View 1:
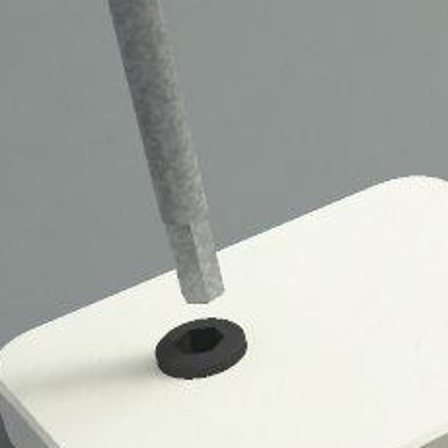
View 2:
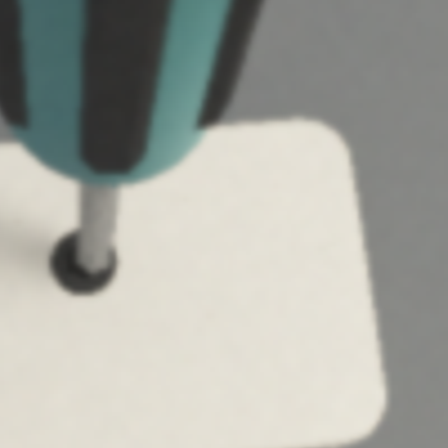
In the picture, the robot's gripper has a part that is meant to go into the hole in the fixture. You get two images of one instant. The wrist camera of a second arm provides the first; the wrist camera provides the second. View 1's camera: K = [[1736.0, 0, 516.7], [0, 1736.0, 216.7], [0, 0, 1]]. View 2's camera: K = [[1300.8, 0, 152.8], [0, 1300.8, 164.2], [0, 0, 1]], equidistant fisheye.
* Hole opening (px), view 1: (199, 340)
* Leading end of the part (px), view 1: (203, 294)
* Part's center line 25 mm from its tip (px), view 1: (153, 84)
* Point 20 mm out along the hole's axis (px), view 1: (162, 181)
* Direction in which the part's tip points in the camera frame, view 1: [0.12, 0.87, 0.47]
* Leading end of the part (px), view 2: (94, 256)
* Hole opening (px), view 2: (83, 260)
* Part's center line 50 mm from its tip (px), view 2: (104, 132)
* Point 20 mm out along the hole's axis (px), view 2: (86, 225)
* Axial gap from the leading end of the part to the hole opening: 5.7 mm
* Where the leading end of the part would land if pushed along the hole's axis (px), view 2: (93, 265)
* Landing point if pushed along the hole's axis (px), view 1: (213, 339)

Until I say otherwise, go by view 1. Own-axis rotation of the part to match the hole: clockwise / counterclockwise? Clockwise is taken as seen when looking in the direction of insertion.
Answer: Counterclockwise

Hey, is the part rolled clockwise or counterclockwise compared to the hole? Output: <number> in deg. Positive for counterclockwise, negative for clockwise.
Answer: -13

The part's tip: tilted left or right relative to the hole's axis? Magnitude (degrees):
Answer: Right, 1°

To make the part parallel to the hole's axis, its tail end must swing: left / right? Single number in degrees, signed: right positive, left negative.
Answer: 1

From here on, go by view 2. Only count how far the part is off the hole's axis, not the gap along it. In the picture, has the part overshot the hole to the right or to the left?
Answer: It has overshot to the right.

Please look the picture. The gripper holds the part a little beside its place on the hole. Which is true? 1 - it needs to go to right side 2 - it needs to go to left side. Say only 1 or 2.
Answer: 2

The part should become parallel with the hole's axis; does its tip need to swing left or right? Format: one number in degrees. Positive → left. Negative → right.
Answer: 0

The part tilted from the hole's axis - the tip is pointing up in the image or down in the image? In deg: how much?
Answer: Down, 1°

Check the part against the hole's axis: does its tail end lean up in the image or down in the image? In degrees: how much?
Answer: Up, 1°
